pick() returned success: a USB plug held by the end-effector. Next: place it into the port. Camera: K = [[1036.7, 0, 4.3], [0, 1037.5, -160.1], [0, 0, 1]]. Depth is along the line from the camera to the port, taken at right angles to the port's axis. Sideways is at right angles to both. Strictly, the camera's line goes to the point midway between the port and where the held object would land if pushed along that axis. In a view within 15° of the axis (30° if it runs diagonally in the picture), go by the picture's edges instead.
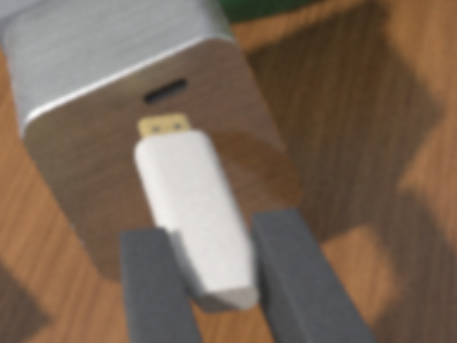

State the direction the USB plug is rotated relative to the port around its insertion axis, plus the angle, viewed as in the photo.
clockwise, 20.3°
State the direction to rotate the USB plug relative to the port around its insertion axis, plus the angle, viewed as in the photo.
counterclockwise, 20.3°
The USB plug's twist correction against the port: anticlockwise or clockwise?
The twist correction is anticlockwise.
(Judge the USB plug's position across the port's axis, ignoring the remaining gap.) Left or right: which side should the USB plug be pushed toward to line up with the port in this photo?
right
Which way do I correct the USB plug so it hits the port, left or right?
right
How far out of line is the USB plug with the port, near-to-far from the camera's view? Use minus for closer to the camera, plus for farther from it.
+0.8 mm
